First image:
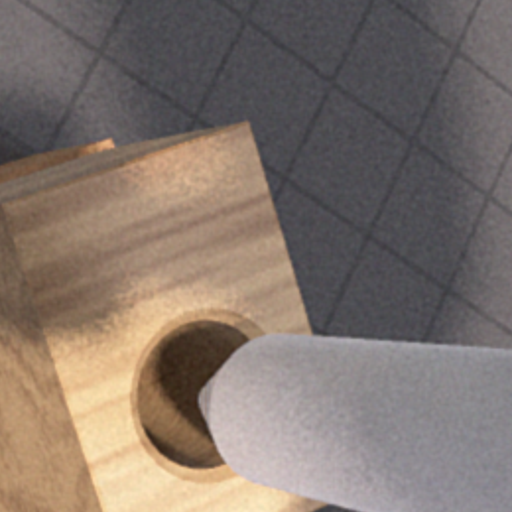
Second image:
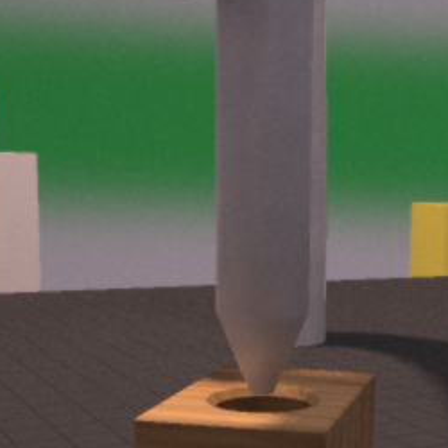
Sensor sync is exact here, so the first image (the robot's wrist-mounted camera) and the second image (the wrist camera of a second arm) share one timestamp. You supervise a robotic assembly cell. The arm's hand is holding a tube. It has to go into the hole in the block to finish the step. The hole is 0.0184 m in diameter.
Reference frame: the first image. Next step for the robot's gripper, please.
It's lined up and straight, so slide it straight in.
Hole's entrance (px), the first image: (210, 395)
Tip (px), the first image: (214, 399)
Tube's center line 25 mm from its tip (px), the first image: (323, 417)
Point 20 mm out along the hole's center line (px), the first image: (293, 408)
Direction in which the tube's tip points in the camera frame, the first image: [-0.47, 0.00, 0.88]
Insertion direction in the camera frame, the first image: [-0.47, 0.00, 0.88]
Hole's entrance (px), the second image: (263, 399)
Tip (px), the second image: (261, 392)
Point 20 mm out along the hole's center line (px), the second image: (264, 294)
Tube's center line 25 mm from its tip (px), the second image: (263, 260)
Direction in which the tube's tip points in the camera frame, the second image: [-0.03, 0.98, 0.17]
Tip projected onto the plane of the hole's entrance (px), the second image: (261, 399)
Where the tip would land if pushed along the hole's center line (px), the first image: (209, 398)
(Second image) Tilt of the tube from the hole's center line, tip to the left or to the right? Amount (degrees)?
0.0°
